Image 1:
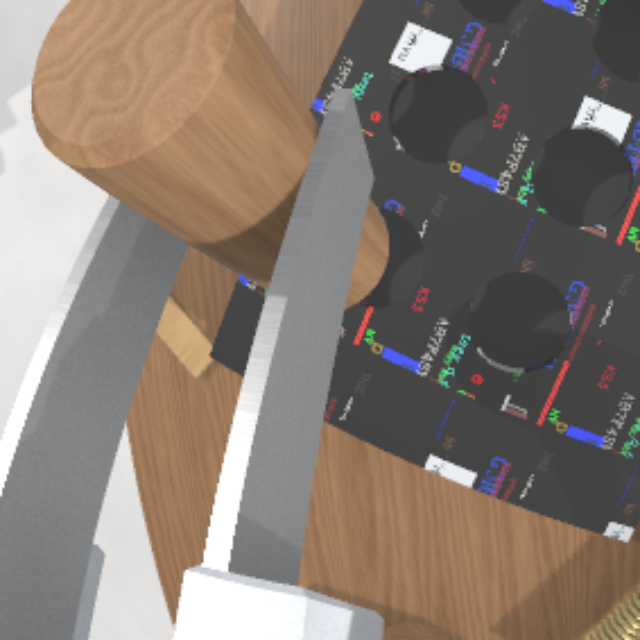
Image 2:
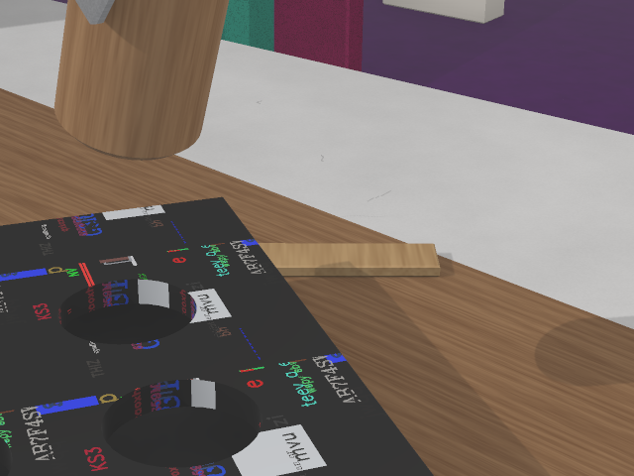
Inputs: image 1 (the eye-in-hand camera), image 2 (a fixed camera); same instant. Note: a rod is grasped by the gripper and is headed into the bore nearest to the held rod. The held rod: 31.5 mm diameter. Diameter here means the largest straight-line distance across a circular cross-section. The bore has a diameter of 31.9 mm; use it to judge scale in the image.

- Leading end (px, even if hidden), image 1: (328, 249)
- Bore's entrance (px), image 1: (374, 257)
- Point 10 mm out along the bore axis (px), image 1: (366, 258)
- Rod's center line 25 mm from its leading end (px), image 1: (292, 217)
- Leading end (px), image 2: (127, 123)
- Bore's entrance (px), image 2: (127, 310)
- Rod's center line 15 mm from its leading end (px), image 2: (137, 62)
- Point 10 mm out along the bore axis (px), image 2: (125, 271)
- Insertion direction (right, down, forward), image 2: [-0.01, 0.91, 0.42]
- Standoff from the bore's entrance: 46.8 mm
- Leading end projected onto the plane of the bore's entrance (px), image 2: (137, 316)
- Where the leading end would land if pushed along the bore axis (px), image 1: (373, 245)
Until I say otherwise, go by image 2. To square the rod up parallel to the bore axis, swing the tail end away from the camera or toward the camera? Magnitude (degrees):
14° away
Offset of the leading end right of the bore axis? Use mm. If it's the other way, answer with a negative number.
+2.2
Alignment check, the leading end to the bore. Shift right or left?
Left
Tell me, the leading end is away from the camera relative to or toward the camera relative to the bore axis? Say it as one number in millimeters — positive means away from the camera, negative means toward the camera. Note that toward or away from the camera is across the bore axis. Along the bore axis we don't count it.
-3.1
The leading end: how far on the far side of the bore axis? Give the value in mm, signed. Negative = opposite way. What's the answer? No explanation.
-3.1
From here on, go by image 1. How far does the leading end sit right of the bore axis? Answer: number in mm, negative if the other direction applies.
-0.1
